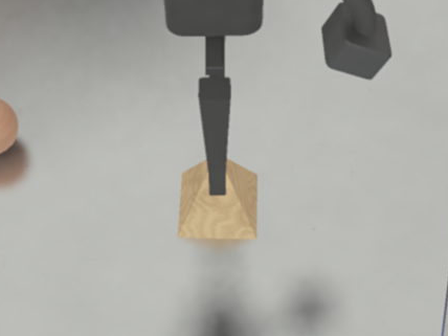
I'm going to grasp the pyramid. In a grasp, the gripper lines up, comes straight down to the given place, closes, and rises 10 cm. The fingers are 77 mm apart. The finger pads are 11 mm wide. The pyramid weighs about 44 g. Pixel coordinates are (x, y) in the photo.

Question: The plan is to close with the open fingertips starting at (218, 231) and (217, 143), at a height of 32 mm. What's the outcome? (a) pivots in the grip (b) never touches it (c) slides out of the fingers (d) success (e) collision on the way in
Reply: d
